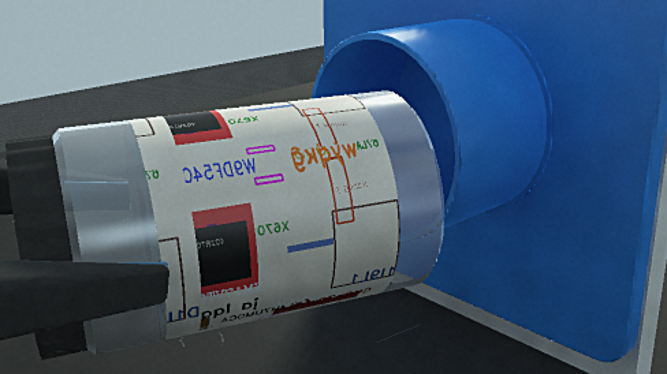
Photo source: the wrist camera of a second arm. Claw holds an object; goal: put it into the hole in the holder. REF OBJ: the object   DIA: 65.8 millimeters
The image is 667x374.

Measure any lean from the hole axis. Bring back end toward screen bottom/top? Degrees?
Toward screen bottom, 8°
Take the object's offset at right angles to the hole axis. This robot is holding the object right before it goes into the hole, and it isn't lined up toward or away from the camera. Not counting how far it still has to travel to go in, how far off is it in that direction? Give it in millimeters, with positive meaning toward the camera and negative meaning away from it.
+21.9 mm
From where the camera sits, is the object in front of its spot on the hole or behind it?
in front
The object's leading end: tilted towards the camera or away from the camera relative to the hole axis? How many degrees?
Towards, 19°
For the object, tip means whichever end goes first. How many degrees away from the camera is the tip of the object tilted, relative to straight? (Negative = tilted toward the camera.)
-19°
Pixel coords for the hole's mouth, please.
(377, 140)
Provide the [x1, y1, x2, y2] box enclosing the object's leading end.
[362, 96, 444, 278]
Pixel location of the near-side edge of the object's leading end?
(440, 173)
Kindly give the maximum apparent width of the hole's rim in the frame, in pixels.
200 px
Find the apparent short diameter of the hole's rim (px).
136 px
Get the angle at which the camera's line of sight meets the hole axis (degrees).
48°
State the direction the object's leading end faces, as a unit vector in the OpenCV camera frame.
[0.93, -0.15, 0.35]
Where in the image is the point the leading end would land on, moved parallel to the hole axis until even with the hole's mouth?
(432, 176)
